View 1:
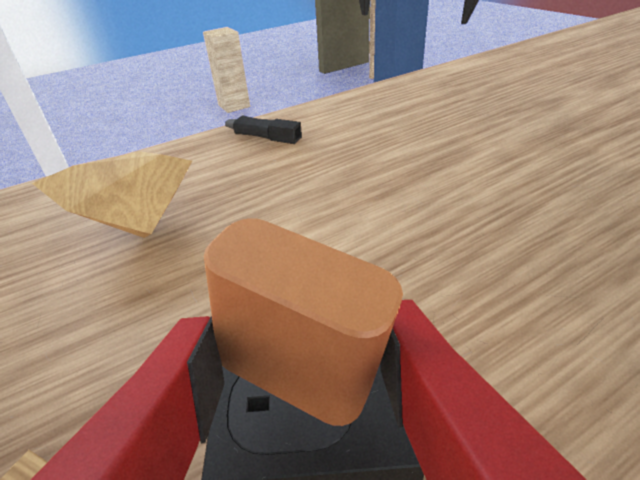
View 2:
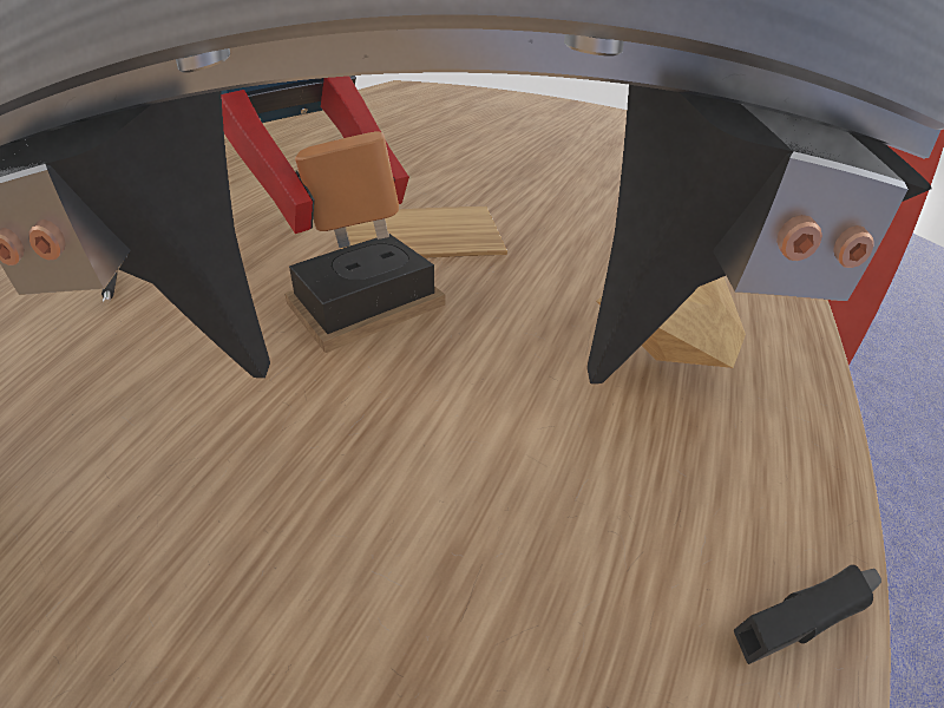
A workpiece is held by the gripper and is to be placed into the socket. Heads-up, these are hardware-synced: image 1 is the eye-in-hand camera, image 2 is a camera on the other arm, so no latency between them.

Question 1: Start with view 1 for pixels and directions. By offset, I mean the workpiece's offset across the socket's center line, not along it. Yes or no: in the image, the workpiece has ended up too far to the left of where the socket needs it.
No

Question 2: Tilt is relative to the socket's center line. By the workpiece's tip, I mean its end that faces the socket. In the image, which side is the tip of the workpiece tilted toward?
Left

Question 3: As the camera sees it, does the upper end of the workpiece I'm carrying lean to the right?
Yes

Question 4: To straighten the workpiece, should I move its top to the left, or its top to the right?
Top to the left

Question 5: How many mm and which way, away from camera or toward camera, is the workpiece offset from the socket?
3 mm toward the camera.

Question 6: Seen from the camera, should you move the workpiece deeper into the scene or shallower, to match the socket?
Deeper

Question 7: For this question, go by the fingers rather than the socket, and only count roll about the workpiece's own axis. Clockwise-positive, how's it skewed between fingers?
+30°

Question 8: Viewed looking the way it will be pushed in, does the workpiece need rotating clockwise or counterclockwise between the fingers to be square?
counterclockwise

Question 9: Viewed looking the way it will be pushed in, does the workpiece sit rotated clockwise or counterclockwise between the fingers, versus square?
clockwise

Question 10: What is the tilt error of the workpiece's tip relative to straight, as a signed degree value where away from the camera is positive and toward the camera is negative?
+6°

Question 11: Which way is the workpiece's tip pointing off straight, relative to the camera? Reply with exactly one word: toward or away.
away

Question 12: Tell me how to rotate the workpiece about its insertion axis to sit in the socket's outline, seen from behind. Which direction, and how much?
Counterclockwise, 30 degrees

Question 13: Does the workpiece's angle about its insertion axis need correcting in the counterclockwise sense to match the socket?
Yes.
